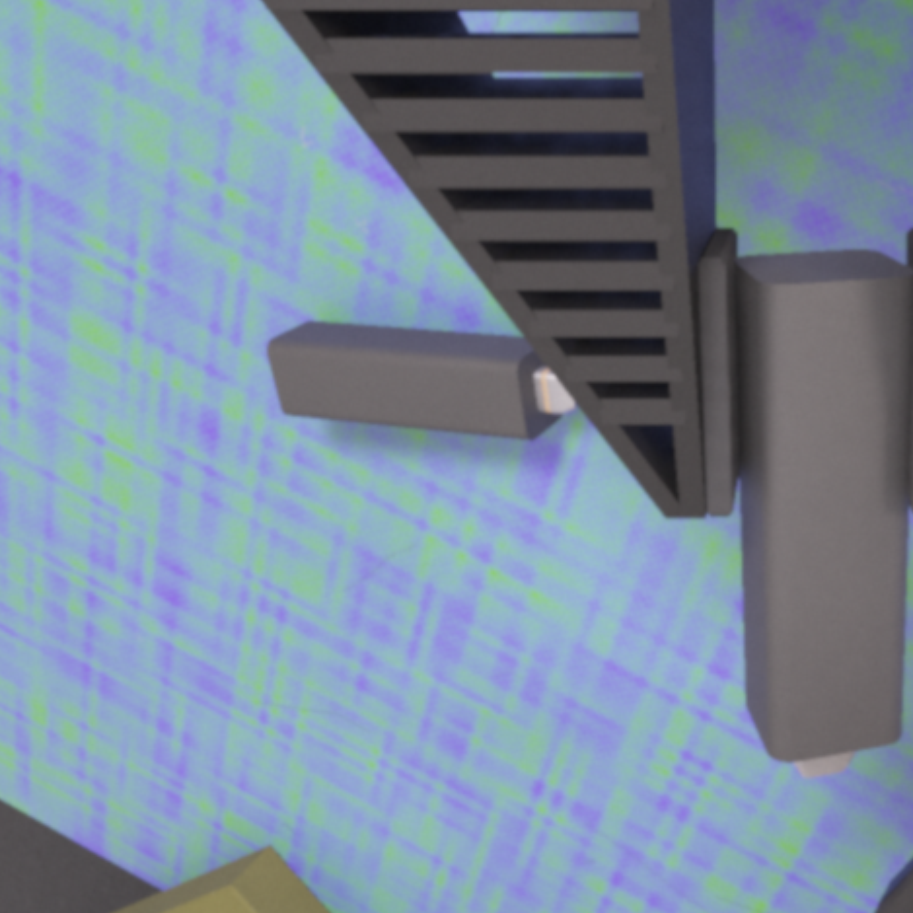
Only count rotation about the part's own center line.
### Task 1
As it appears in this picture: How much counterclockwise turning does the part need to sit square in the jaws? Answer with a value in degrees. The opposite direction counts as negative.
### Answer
-17
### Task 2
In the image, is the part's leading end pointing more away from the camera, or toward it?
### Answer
away
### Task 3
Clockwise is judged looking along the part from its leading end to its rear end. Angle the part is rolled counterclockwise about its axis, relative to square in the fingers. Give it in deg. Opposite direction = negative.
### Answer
-17
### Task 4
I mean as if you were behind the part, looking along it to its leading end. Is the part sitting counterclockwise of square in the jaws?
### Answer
yes
